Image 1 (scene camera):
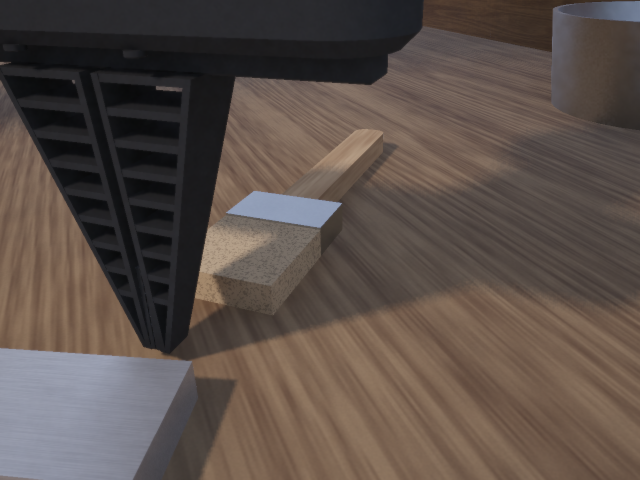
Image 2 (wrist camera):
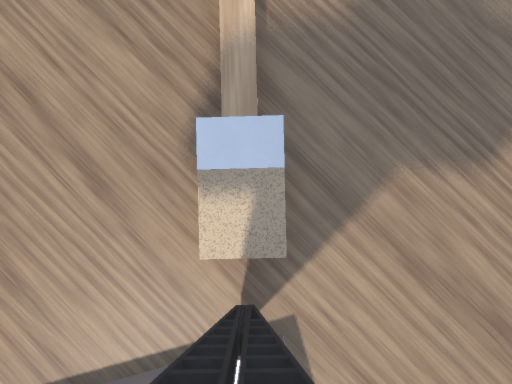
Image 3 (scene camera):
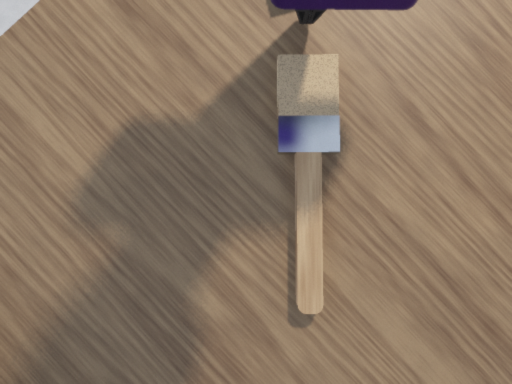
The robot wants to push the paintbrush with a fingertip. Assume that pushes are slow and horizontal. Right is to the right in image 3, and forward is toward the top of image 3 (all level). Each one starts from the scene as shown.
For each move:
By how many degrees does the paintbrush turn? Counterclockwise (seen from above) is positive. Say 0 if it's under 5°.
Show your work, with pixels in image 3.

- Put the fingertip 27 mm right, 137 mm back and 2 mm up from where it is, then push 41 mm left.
Center of mass: [307, 157]
Path: [344, 201] to [288, 201]
Looking along the push, its line passes 32 mm left of the center of mass.
Pushing on the left turns it clockwise.
Answer: -20

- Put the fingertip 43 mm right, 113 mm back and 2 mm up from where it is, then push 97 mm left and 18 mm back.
Center of mass: [307, 157]
Path: [366, 169] to [232, 194]
Looking along the push, its line passes 16 mm left of the center of mass.
Pushing on the left turns it clockwise.
Answer: -42
